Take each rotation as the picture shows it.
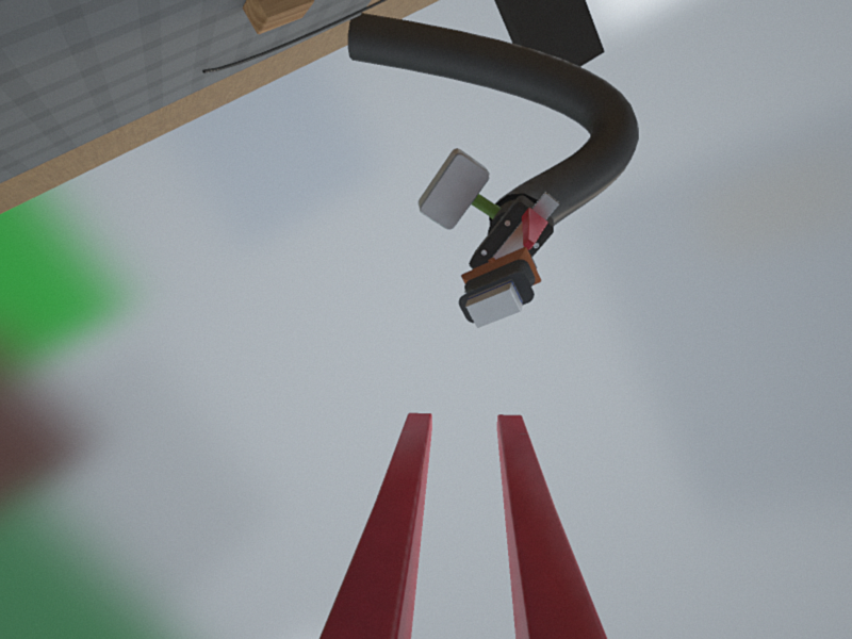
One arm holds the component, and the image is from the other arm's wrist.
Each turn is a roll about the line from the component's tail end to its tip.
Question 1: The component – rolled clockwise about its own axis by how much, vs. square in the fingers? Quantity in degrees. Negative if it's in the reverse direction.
27
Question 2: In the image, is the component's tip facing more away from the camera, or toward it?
toward
